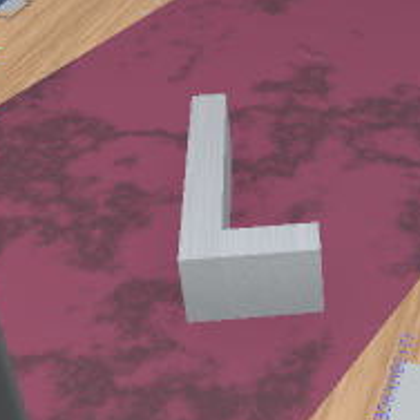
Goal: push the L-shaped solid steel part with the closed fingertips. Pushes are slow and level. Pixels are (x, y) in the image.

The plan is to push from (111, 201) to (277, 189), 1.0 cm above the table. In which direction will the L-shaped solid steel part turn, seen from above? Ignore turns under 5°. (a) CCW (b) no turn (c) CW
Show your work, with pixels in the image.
In the image, it goes mostly right.
The center of mass is at (222, 213). Projected to the push's height, it's at (224, 223).
The push's line passes above the center of mass.
Pushing right, above the center of mass, turns it clockwise.
Answer: c
